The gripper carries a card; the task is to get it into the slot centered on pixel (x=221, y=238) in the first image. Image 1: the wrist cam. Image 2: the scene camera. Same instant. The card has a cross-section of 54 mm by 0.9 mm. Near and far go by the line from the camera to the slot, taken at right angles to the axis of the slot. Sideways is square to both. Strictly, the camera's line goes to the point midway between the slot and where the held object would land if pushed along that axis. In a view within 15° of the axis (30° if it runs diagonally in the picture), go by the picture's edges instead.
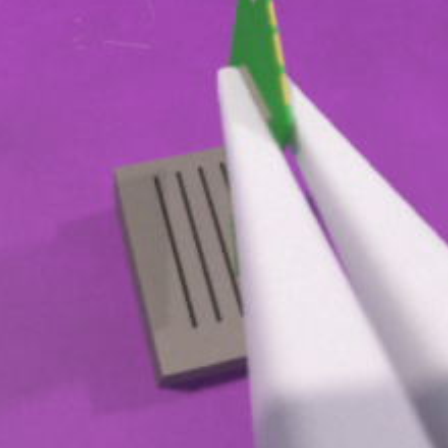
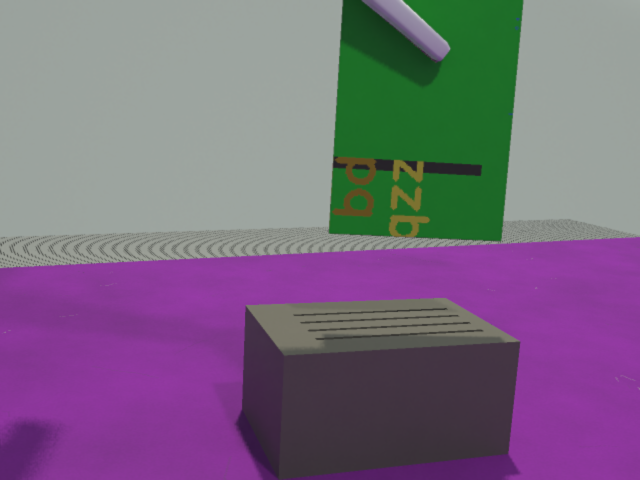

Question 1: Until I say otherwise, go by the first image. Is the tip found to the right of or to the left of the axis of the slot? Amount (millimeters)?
Left, 3.1 mm
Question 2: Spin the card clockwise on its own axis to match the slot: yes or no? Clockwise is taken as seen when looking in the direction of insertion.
No
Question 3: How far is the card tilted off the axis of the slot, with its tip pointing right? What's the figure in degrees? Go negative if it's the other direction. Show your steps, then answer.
Tip at (230, 189)
50 mm back along its center line: (249, 100)
If it were straight, that would be at (261, 102)
The difference has a component of 11.7 px left
At about 4.3 px/mm, that's 11.7 / 4.3 = 2.7 mm
Its top leans asin(2.7 / 50) = 3° that way, so its tip points right
Final answer: +3
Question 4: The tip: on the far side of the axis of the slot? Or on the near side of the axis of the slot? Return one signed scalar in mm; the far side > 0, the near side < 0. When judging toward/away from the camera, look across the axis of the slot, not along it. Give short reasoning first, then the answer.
The first image: tip at (230, 189), slot at (221, 238)
The second image: tip at (415, 237), slot at (392, 326)
Let g be the gap along the axis, d the offset away from the first image's camera, and s the offset to the right in the first image
s ≈ -3.1 mm
In the first image it looks 14.5 mm out along the axis: 0.36 g + 0.93 d + 0.02 s = 14.5
In the second image it looks 27.7 mm out along the axis: 0.96 g - 0.06 d - 0.29 s = 27.7
Solving: g = 28.2 mm, d = 4.7 mm
Final answer: +4.7
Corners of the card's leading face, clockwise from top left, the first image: (221, 116), (224, 116), (238, 271), (235, 271)
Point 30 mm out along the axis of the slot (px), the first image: (235, 205)
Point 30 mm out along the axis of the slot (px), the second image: (398, 232)
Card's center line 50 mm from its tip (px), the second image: (428, 71)
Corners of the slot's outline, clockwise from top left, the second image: (309, 329), (467, 322), (469, 323), (310, 331)
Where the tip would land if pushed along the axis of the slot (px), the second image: (409, 326)
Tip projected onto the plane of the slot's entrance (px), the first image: (217, 223)
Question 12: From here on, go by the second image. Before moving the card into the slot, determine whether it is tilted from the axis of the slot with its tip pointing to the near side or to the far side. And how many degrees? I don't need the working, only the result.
Near side, 3°
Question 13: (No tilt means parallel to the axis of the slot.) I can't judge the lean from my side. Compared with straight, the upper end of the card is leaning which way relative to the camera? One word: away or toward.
away
